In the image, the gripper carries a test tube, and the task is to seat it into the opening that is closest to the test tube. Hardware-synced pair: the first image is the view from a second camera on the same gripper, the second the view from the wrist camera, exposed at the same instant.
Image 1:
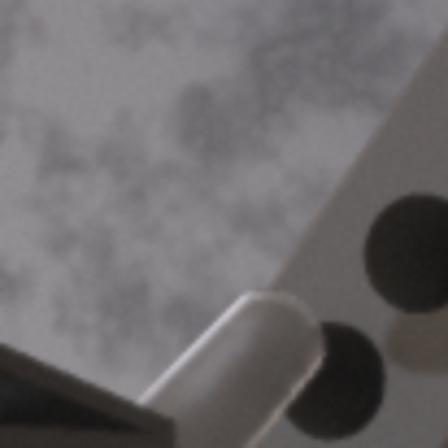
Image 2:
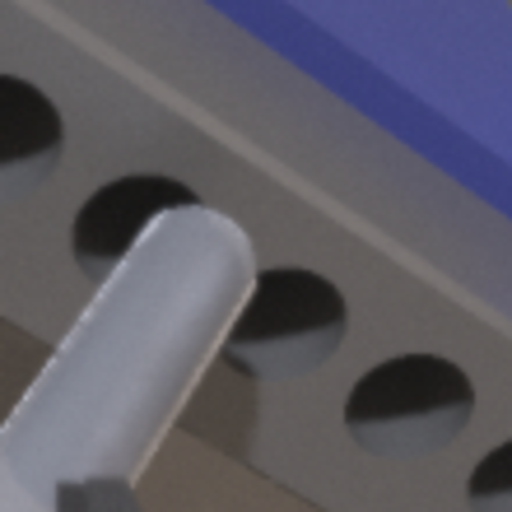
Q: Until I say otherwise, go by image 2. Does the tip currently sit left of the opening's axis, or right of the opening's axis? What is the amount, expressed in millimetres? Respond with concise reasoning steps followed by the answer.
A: Tip at [201, 256], opening at [141, 236]
Gap along the axis ≈ 7.2 mm
Pushed straight in, it lands at [191, 210]
Its miss has a component of 54.0 px right
Scale that way ≈ 12.31 px/mm
Offset = 54.0 / 12.31 = 4.4 mm
Answer: 4.4 mm right
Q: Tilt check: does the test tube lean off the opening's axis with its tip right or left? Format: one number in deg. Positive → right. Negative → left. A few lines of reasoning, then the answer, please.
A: Tip at [201, 256]
30 mm back along its center line: [49, 486]
If it were straight, that would be at [255, 491]
The difference has a component of 201.7 px left
At about 15.09 px/mm, that's 201.7 / 15.09 = 13.4 mm
Its tail end leans asin(13.4 / 30) = 27° that way, so its tip points right
Answer: 27
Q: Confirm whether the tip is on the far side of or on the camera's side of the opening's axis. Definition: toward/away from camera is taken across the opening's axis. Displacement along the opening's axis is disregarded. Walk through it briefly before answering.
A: Image 2: tip at [201, 256], opening at [141, 236]
Image 1: tip at [277, 334], opening at [330, 381]
Let g be the gap along the axis, d the offset away from image 2's camera, and s the offset to the right in image 2
s ≈ 4.4 mm
In image 2 it looks 2.4 mm out along the axis: 0.51 g + 0.86 d - 0.02 s = 2.4
In image 1 it looks 5.4 mm out along the axis: 0.39 g - 0.87 d + 0.31 s = 5.4
Solving: g = 7.2 mm, d = -1.4 mm
Answer: camera's side
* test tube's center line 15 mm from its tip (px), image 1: [218, 400]
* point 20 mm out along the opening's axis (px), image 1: [238, 369]
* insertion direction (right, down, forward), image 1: [0.28, 0.00, 0.96]
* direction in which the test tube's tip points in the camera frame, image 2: [0.40, -0.59, 0.70]
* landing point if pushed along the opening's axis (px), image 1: [309, 340]
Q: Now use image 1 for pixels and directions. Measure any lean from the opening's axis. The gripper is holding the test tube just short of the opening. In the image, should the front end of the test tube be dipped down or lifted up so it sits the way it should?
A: down
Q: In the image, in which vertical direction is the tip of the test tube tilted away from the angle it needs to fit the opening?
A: Up
